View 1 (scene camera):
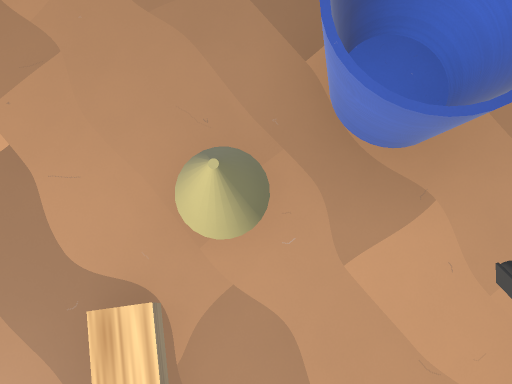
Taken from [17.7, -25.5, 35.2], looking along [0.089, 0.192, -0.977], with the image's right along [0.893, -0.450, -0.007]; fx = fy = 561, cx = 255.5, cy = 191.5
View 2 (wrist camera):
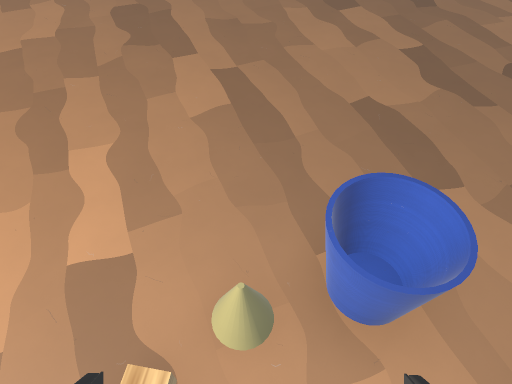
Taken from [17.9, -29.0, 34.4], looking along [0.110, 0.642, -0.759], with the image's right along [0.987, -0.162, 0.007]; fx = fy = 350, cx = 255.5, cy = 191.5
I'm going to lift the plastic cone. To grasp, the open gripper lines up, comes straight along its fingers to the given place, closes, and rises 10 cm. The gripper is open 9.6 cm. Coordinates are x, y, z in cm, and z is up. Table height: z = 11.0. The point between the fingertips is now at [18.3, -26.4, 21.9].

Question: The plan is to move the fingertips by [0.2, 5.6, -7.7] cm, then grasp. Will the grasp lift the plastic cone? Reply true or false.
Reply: false

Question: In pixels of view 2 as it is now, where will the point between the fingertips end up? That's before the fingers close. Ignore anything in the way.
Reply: [242, 307]

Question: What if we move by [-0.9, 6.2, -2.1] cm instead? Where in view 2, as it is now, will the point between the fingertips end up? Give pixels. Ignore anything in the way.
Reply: [215, 252]
